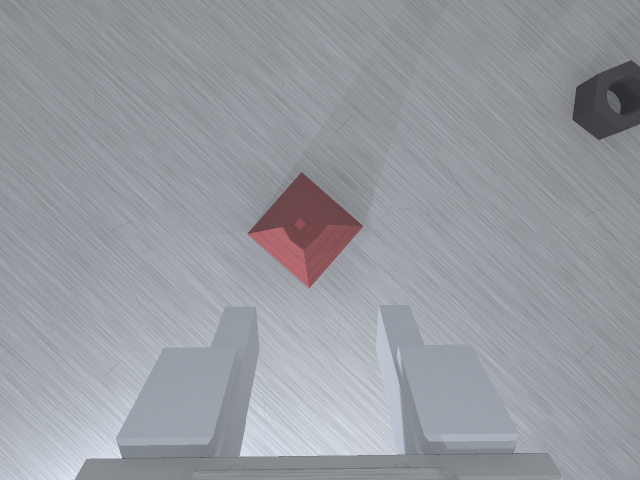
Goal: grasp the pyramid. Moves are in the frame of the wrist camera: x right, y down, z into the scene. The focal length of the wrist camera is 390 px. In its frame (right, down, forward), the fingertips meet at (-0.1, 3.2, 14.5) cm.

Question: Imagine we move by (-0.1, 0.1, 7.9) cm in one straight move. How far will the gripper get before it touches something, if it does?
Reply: About 6.7 cm
